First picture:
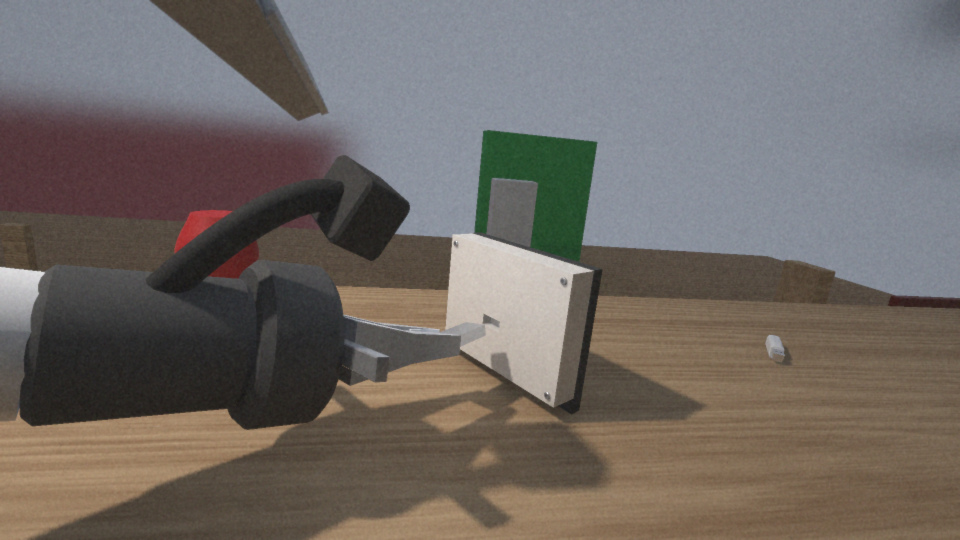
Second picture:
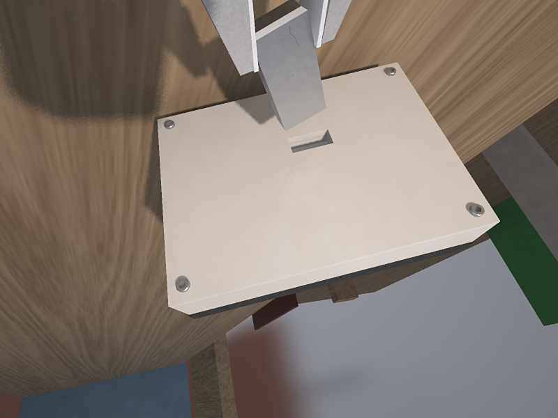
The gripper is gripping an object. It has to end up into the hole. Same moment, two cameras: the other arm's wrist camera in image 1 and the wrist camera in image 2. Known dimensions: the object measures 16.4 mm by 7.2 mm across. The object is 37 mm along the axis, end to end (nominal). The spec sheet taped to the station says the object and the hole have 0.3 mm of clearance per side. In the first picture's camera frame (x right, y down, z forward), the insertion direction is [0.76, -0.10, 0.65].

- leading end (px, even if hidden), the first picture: (476, 328)
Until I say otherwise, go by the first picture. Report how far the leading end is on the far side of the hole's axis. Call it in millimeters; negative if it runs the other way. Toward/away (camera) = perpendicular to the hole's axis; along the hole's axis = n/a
-3.1
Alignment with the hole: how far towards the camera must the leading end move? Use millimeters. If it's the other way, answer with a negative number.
-3.1
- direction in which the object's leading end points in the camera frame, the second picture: [0.27, 0.42, 0.86]
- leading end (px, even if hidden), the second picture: (302, 115)
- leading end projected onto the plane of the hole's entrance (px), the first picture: (494, 324)
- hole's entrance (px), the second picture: (310, 140)
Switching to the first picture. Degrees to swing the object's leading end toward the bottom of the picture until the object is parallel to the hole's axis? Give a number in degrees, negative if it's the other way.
6
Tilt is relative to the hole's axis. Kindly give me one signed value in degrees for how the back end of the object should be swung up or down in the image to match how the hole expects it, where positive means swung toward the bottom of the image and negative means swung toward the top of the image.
-6°
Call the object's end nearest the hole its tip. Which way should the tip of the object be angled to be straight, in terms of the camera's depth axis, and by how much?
Toward the camera, 9°
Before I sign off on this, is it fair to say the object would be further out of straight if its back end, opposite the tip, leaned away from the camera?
No
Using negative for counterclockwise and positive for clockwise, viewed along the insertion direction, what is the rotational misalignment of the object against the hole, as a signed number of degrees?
-12°
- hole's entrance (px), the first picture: (490, 322)
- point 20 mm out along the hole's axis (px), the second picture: (310, 103)
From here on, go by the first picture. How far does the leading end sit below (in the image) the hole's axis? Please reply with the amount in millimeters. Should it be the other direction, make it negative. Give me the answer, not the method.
1.3
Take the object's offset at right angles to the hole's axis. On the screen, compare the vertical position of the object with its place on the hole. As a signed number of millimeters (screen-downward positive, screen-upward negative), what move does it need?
-1.3 mm
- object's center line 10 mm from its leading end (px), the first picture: (466, 332)
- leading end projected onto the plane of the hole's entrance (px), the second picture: (302, 143)
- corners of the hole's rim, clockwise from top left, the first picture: (483, 313), (499, 321), (498, 332), (482, 324)
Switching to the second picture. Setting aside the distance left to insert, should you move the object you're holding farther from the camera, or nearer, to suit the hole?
Farther
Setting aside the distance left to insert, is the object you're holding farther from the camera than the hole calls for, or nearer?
Nearer
